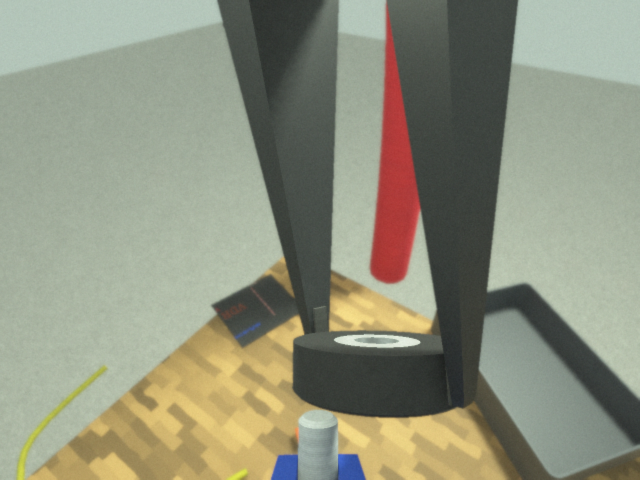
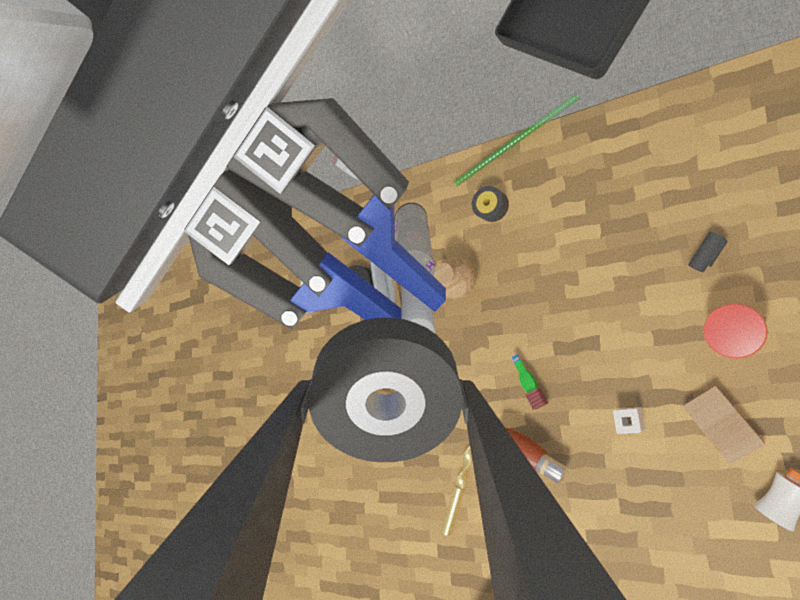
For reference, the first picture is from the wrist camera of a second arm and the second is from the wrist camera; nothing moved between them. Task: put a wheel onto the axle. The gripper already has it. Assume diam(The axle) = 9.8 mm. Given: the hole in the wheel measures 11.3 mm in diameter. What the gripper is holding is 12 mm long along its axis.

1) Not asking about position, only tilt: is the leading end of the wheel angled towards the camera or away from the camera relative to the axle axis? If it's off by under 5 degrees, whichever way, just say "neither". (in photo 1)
neither

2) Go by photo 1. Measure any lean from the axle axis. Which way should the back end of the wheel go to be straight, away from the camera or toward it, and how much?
Toward the camera, 2 degrees.

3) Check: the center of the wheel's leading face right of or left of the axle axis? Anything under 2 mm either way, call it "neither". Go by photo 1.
right
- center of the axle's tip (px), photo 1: (318, 415)
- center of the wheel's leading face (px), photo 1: (377, 389)
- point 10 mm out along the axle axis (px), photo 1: (318, 374)
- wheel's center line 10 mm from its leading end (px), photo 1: (376, 348)
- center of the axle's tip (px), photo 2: (418, 335)
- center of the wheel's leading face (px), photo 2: (385, 378)
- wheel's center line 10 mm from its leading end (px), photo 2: (385, 400)
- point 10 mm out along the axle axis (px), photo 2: (419, 352)
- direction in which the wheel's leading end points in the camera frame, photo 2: [-0.03, -0.46, 0.89]
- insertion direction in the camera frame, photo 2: [0.00, -0.43, 0.90]
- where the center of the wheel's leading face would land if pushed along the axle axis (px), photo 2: (386, 367)
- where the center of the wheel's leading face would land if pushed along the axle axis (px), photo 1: (377, 416)

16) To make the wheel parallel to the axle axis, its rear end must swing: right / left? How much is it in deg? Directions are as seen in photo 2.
left, 1 degree
